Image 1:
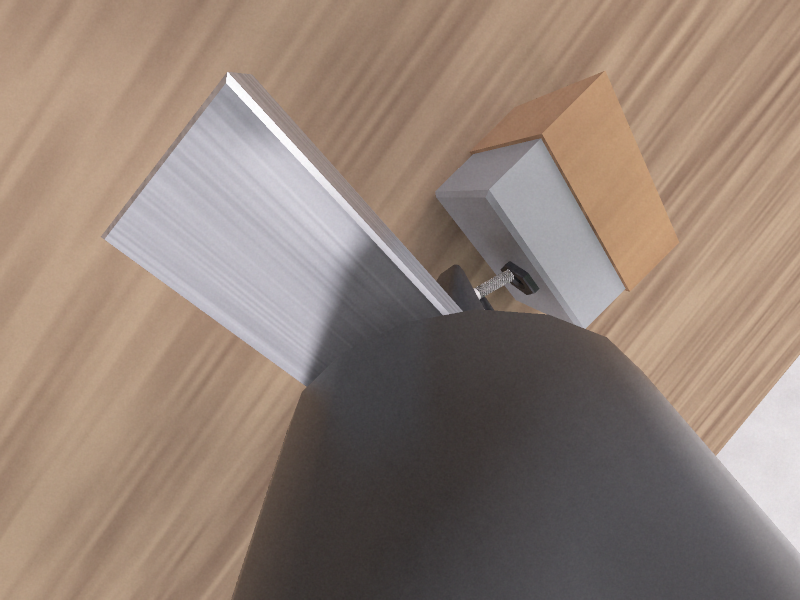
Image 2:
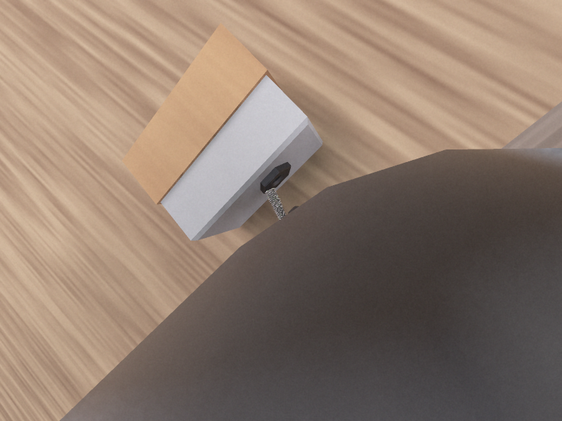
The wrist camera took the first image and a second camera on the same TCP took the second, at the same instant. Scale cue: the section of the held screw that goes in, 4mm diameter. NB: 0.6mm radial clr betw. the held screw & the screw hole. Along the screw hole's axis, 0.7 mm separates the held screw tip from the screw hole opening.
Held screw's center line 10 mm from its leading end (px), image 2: [281, 215]
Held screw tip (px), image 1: [510, 274]
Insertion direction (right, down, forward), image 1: [0.71, -0.71, 0.01]

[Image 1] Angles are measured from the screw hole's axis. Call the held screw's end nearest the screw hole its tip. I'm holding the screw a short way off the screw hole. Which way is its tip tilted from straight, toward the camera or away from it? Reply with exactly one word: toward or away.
away

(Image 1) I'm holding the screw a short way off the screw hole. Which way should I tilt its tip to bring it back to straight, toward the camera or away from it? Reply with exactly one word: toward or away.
toward
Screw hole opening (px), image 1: [516, 281]
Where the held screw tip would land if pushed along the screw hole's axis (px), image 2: [268, 188]

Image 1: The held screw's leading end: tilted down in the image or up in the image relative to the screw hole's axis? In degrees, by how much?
Down, 14 deg

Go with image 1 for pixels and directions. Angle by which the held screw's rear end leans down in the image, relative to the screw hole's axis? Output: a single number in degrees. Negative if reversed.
-14
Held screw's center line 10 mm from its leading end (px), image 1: [484, 289]
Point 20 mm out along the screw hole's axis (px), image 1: [473, 324]

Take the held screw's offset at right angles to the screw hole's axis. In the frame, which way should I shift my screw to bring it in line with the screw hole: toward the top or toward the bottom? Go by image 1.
bottom

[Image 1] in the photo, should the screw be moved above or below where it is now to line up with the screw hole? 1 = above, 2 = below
2

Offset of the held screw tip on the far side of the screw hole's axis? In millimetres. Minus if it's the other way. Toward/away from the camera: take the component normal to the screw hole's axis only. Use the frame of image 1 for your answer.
-3

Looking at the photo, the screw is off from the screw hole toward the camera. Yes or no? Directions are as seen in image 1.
Yes
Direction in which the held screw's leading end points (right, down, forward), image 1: [0.87, -0.48, 0.13]
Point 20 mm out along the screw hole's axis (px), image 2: [314, 221]
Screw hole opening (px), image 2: [277, 180]
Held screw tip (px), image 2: [269, 190]
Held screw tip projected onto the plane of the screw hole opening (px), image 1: [511, 273]

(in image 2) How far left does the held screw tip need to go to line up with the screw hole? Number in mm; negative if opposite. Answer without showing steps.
-4

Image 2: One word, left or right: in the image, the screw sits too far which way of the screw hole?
left
